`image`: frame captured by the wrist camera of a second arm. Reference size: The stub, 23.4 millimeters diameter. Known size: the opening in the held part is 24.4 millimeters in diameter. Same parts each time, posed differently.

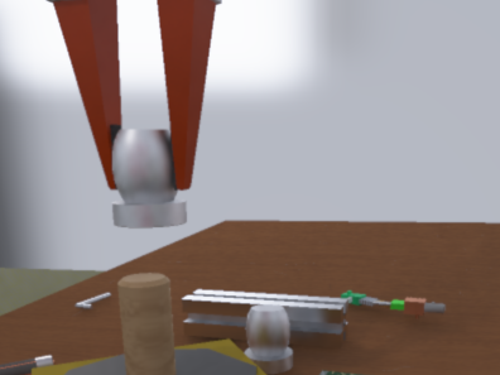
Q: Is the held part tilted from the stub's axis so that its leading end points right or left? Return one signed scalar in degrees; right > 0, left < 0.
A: 0
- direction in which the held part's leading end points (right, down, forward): [0.01, 0.97, 0.25]

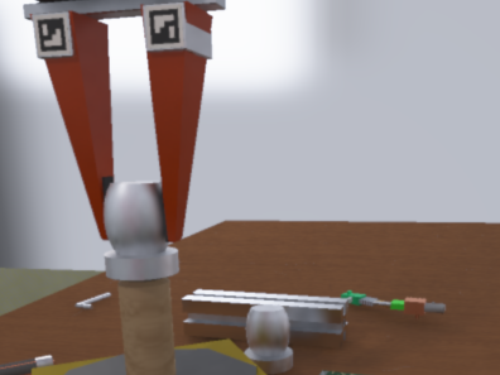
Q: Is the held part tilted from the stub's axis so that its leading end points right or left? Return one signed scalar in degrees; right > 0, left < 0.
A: 0
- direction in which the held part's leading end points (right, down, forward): [0.02, 0.97, 0.26]

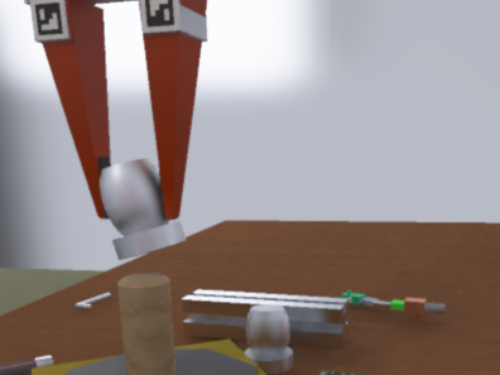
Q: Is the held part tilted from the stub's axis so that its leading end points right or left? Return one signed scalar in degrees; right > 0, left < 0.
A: 13
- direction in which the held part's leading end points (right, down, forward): [0.27, 0.95, 0.18]

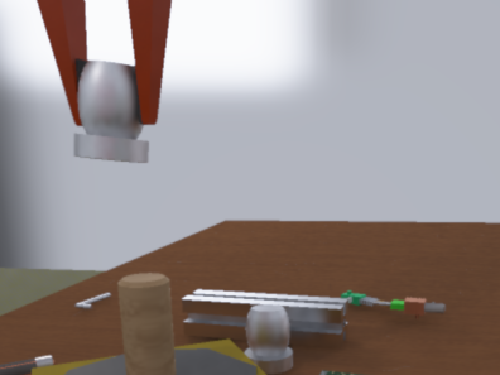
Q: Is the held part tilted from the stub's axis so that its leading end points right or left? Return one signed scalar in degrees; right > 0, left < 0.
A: -7
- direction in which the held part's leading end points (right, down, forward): [-0.10, 0.97, 0.24]

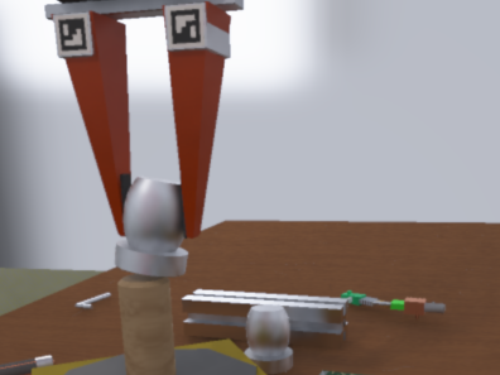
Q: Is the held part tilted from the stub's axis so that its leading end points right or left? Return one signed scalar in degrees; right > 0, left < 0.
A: -11
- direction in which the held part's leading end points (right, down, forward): [-0.19, 0.95, 0.23]

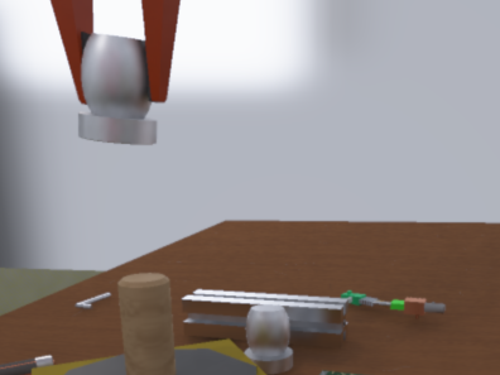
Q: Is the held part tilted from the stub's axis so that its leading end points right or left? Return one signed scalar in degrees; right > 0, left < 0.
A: -6
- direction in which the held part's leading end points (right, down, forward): [-0.11, 0.94, 0.33]

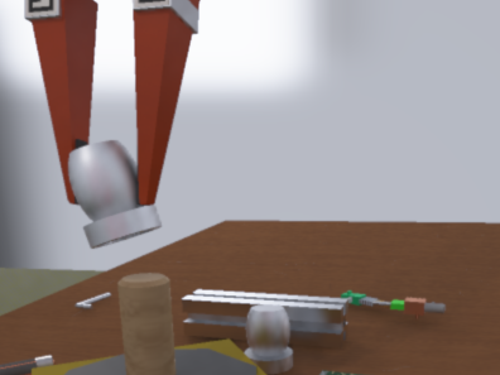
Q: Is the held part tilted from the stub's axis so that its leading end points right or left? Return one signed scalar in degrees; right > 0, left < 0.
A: 15
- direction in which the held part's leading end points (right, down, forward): [0.31, 0.94, 0.14]

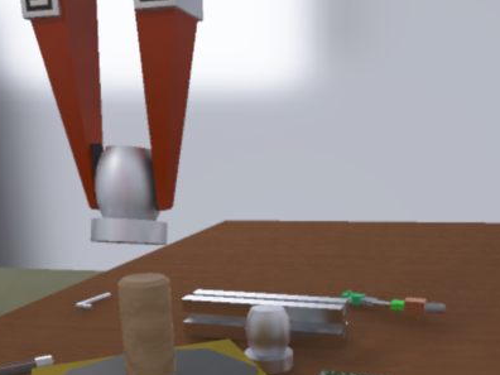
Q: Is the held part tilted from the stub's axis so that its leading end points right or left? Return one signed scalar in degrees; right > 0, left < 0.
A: -6
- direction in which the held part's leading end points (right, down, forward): [-0.04, 1.00, 0.06]
